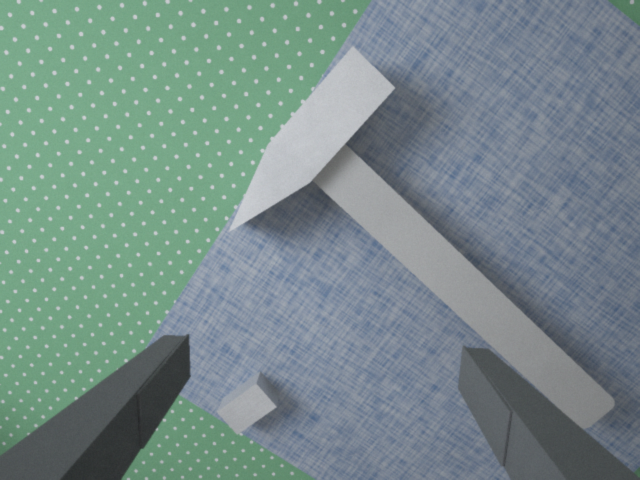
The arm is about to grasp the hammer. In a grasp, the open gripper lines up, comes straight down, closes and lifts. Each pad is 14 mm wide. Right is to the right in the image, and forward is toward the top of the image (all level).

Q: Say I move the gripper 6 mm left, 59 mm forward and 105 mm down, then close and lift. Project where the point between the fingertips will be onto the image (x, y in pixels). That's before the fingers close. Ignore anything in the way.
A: (317, 159)

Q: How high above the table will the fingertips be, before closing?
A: 33 mm

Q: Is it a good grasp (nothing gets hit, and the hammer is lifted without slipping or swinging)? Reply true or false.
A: false

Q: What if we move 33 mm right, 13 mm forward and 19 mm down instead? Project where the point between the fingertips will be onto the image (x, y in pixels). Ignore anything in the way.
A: (422, 299)

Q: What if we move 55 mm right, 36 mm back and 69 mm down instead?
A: (441, 361)
